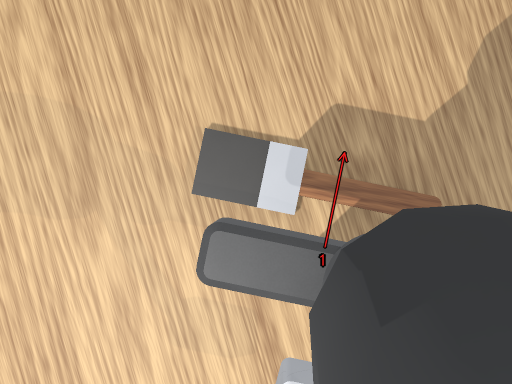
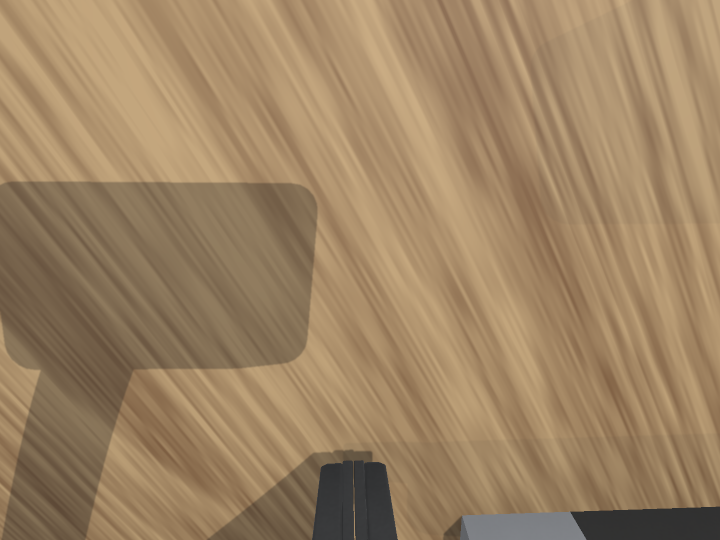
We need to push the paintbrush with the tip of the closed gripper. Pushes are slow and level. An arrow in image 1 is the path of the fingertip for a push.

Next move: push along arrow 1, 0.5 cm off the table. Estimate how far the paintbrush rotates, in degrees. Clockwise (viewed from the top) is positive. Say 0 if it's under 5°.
-29
